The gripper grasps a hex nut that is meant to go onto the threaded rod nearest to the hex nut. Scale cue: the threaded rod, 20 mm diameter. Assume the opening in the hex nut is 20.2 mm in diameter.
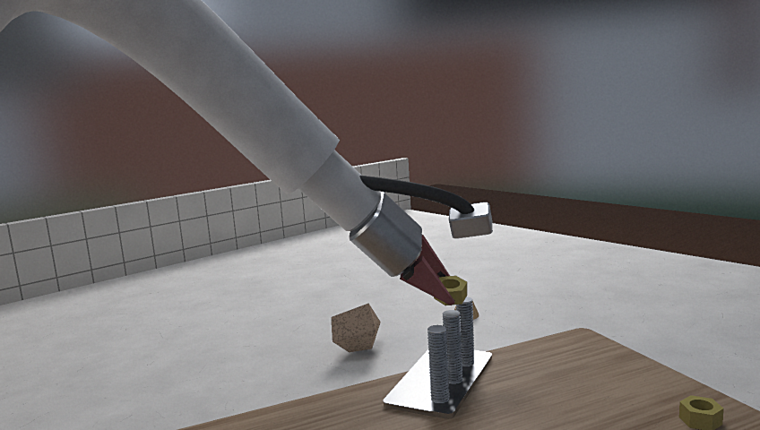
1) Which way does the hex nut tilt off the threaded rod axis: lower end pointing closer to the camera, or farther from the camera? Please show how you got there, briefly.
If it were straight, the hex nut would be seen about 70° from end-on
It's seen about 58° from end-on
Its rear end leans 70 - 58 = 12° closer to the camera, so its lower end points farther from the camera
Final answer: Farther

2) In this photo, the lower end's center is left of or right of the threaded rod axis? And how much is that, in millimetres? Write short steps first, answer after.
Lower end at (450, 297), threaded rod at (451, 313)
Gap along the axis ≈ 14.2 mm
Pushed straight on, it lands at (451, 309)
Its miss has a component of 0.1 px right
Scale that way ≈ 0.93 px/mm
Offset = 0.1 / 0.93 = 0.1 mm
Final answer: Right, 0.1 mm

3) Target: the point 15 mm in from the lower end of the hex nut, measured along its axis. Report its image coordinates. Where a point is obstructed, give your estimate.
(450, 285)

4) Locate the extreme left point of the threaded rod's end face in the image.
(442, 313)

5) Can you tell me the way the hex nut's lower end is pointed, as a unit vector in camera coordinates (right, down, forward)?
[0.06, 0.91, 0.42]

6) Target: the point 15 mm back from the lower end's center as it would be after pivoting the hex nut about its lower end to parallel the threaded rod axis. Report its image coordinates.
(450, 284)
